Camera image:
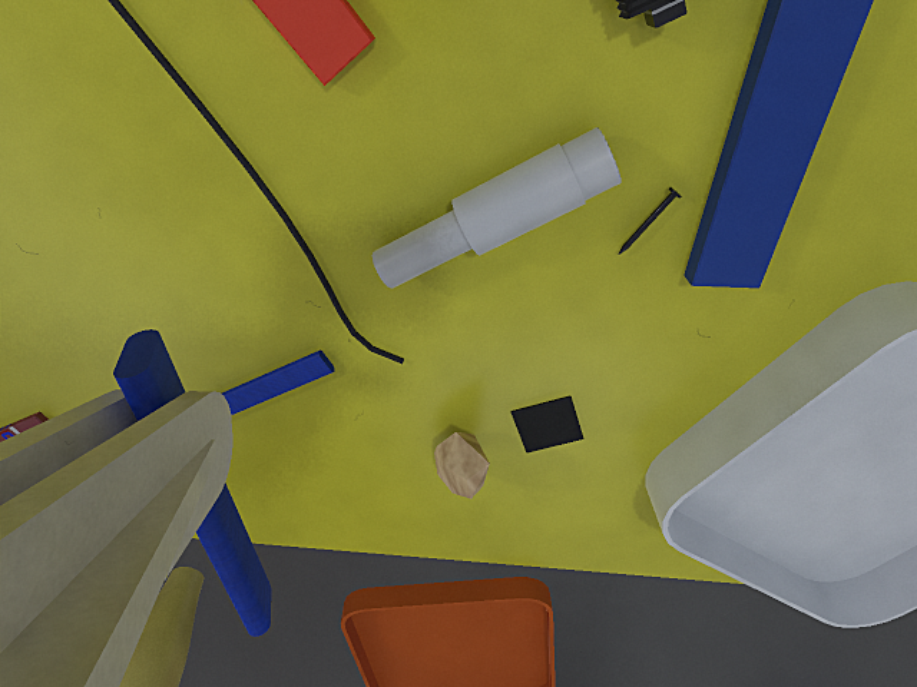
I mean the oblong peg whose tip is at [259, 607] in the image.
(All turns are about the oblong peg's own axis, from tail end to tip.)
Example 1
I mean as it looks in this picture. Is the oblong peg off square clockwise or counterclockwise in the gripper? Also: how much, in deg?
counterclockwise, 14°
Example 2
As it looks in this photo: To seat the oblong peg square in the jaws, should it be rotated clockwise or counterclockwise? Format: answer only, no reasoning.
clockwise
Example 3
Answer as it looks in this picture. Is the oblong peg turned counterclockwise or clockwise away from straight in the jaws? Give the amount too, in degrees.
counterclockwise, 14°
